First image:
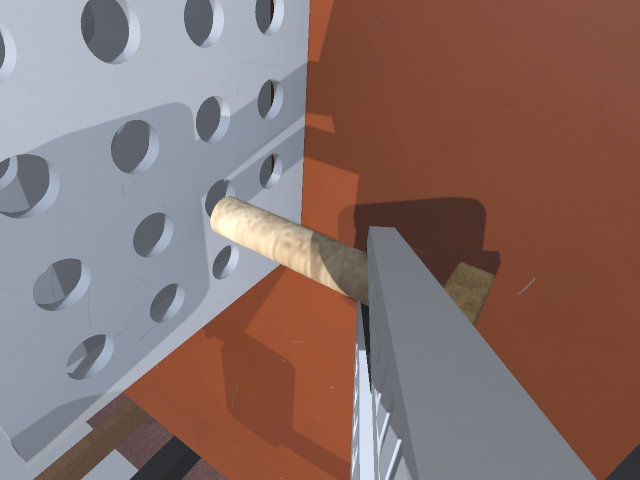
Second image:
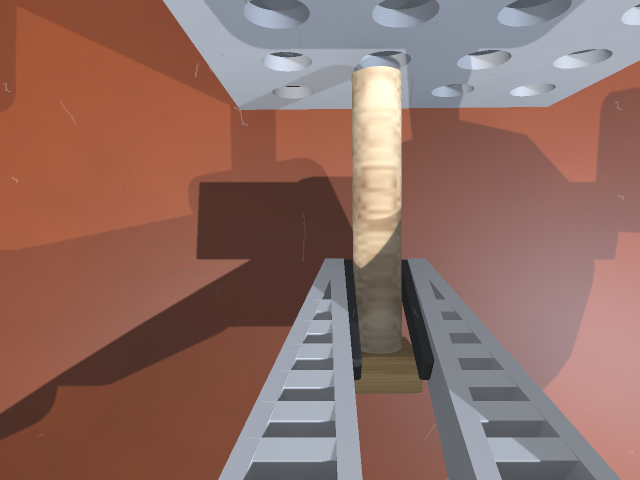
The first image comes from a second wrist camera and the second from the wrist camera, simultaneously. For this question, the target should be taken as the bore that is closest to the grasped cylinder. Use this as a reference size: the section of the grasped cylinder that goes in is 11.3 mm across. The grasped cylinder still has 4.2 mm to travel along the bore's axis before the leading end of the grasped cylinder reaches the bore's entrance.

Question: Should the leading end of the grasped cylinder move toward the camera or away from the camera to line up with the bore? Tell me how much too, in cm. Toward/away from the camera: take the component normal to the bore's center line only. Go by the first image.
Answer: away, 0.04 cm
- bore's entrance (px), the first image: (220, 199)
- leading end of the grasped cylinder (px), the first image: (225, 215)
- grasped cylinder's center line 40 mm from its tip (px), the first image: (347, 270)
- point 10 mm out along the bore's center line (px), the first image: (247, 210)
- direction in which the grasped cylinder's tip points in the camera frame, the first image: [-0.83, -0.36, 0.42]
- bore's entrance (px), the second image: (385, 61)
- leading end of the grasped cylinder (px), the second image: (376, 75)
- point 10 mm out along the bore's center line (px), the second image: (385, 104)
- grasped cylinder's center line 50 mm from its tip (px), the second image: (377, 291)
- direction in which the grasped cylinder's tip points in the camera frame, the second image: [-0.01, -1.00, -0.04]
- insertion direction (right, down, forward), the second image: [-0.01, -1.00, -0.04]
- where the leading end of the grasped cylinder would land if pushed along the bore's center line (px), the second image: (376, 56)
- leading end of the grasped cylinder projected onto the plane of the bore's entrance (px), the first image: (214, 210)
